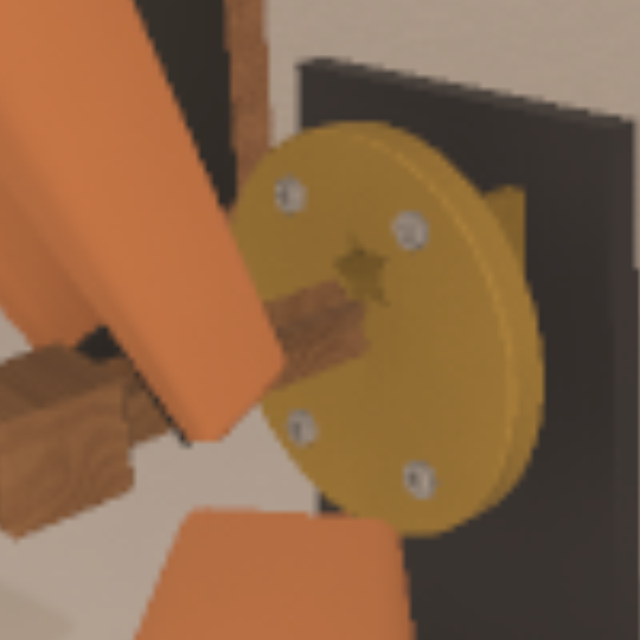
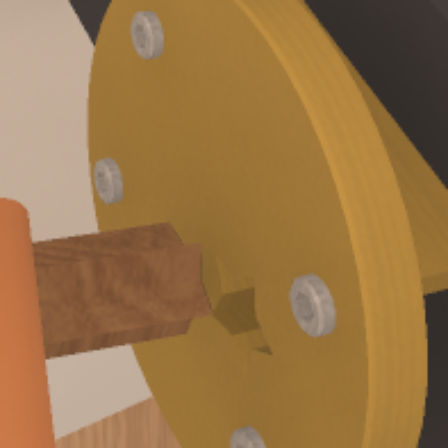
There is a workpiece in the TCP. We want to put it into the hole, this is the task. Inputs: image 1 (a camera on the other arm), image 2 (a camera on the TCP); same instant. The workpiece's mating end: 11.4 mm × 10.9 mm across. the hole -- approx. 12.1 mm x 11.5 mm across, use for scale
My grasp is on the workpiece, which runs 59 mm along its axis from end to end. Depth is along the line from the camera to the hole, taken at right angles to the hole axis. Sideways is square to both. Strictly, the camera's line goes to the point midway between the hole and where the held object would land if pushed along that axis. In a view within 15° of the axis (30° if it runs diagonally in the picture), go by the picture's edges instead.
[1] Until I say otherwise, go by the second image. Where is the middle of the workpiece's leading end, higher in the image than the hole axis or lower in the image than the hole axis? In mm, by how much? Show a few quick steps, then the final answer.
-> Leading end at (187,277), hole at (239,315)
Gap along the axis ≈ 3.2 mm
Pushed straight in, it lands at (213,270)
Its miss has a component of 49.3 px up in the image
Scale that way ≈ 10.23 px/mm
Offset = 49.3 / 10.23 = 4.8 mm
So: higher, 4.8 mm

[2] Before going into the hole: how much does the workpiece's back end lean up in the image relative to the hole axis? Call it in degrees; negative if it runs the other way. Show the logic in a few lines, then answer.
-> Leading end at (187,277)
10 mm back along its center line: (103,291)
If it were straight, that would be at (103,297)
The difference has a component of 6.0 px up in the image
At about 10.31 px/mm, that's 6.0 / 10.31 = 0.6 mm
Its back end leans asin(0.6 / 10) = 3° that way, so its leading end points down in the image
So: 3

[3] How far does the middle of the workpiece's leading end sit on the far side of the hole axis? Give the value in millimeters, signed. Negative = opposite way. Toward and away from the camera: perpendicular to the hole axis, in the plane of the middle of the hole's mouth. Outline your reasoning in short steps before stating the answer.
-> The second image: leading end at (187,277), hole at (239,315)
The first image: leading end at (347,318), hole at (361,273)
Let g be the gap along the axis, d the offset away from the second image's camera, and s the offset downward in the second image
s ≈ -4.8 mm
In the second image it looks 4.2 mm out along the axis: 0.89 g + 0.45 d + 0.01 s = 4.2
In the first image it looks 5.2 mm across the axis (down is positive): 0.83 d - 0.55 s = 5.2
Solving: g = 3.2 mm, d = 3.1 mm
So: 3.1

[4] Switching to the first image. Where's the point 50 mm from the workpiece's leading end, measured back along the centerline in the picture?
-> (39,436)

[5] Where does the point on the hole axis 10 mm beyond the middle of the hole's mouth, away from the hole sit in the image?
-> (309,292)

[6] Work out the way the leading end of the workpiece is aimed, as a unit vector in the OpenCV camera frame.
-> [0.78, -0.19, 0.60]

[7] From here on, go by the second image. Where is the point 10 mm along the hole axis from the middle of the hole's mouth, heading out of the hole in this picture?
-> (154,336)

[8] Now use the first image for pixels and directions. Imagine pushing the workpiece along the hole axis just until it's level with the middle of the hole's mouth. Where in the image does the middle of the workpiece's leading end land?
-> (364,311)

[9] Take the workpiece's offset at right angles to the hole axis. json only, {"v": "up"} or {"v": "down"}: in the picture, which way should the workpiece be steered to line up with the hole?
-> {"v": "up"}

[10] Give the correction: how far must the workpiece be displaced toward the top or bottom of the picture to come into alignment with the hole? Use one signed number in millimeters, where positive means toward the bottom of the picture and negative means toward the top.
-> -5.2 mm
